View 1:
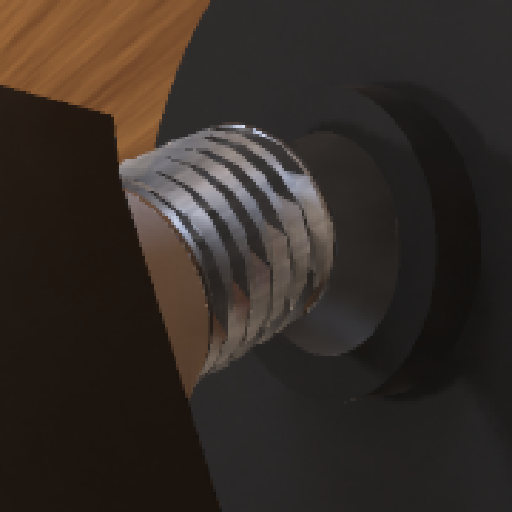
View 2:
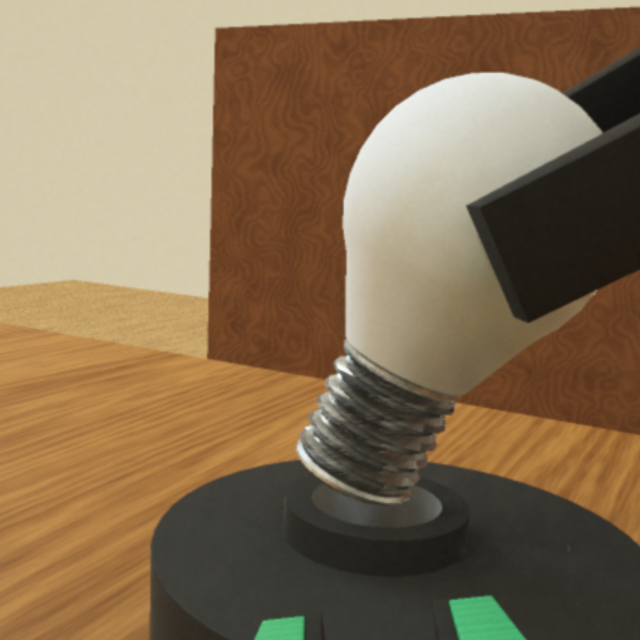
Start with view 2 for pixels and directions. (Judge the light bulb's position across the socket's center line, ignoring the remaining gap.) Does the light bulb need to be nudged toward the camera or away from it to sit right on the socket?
Away from it

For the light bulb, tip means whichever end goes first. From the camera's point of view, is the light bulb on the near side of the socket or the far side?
The near side.

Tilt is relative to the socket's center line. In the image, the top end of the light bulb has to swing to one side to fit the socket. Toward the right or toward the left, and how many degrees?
Toward the left, 21°

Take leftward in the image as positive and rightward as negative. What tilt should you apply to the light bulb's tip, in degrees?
-21°

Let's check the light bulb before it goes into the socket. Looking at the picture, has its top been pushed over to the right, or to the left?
Right

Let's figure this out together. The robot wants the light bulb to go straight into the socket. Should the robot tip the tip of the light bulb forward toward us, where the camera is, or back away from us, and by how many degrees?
Forward toward us, 3 degrees.

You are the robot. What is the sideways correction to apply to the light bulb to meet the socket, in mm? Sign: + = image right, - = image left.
+5.8 mm
